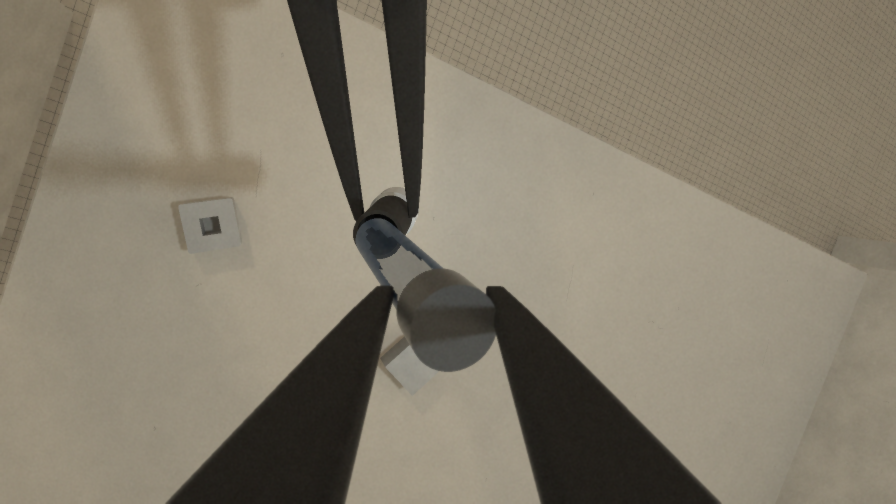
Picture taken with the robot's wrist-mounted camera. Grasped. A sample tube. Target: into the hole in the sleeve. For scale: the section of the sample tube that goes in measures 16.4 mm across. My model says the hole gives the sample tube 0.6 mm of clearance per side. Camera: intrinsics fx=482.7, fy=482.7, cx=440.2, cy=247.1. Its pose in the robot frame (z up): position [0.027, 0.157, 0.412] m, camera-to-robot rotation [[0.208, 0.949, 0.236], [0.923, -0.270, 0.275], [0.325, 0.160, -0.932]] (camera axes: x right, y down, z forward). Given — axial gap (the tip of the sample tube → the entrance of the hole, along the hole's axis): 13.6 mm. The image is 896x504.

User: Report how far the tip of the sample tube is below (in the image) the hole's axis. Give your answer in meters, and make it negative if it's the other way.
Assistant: -0.0016
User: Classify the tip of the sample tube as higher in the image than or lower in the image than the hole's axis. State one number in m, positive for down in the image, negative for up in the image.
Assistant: -0.0016
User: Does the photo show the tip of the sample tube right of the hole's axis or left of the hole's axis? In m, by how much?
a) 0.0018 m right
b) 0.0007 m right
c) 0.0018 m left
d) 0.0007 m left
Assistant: a
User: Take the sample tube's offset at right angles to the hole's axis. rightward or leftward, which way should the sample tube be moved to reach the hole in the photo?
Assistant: leftward
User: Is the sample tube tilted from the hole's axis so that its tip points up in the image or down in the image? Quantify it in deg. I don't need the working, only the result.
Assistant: Down, 1 degree
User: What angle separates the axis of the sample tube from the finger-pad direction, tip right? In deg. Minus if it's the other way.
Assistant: -17
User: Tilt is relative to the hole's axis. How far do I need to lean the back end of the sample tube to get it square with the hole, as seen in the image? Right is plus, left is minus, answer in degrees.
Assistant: -20°
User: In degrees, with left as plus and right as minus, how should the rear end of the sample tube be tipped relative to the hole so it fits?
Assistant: +20°
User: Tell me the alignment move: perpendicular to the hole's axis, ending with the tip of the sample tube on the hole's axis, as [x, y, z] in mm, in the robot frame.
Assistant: [1.2, -1.9, -0.8]
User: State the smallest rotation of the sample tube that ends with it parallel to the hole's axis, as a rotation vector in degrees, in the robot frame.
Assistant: [20, -3, -1]
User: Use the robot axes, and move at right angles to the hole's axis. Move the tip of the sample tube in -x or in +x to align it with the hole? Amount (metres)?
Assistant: +x, 0.0012 m
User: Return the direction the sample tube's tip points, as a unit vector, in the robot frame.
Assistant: [-0.06, 0.03, -1.00]
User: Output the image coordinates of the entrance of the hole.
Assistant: (377, 234)
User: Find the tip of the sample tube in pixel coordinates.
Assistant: (376, 238)
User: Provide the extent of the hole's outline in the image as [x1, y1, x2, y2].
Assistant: [356, 213, 399, 255]
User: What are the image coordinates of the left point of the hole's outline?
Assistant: (356, 234)
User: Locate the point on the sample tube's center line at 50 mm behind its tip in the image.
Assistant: (407, 275)
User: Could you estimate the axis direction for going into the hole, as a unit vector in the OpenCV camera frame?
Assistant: [0.04, -0.25, 0.97]
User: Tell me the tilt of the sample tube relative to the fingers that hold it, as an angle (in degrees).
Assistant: 17 degrees
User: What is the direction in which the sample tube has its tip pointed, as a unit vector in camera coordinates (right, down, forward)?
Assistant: [-0.31, -0.23, 0.92]
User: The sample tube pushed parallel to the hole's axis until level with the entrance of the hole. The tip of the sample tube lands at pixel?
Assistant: (381, 231)
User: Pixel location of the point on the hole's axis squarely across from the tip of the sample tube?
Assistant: (372, 242)
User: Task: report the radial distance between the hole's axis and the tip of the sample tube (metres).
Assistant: 0.0024 m
